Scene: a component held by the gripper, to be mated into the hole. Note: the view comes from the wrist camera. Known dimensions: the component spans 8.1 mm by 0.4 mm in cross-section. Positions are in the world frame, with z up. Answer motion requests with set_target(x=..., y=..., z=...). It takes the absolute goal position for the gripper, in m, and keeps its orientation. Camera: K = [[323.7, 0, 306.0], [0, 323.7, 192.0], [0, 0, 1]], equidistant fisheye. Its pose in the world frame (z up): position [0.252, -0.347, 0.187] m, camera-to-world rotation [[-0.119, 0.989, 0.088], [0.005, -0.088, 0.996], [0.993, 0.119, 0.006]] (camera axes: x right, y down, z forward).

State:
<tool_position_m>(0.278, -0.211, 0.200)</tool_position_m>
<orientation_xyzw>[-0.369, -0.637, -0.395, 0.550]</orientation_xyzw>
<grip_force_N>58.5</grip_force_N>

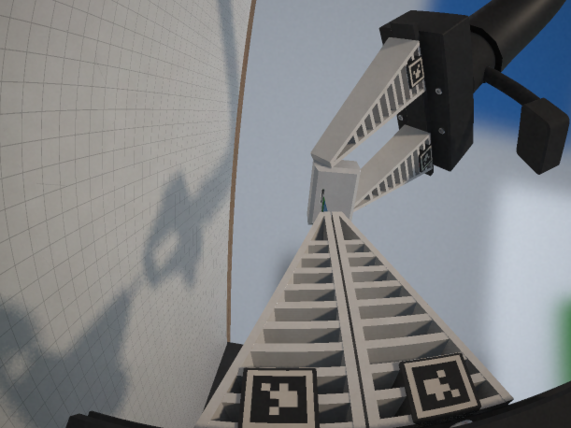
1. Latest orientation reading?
[-0.369, -0.637, -0.395, 0.550]
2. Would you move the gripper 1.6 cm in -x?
set_target(x=0.262, y=-0.211, z=0.200)
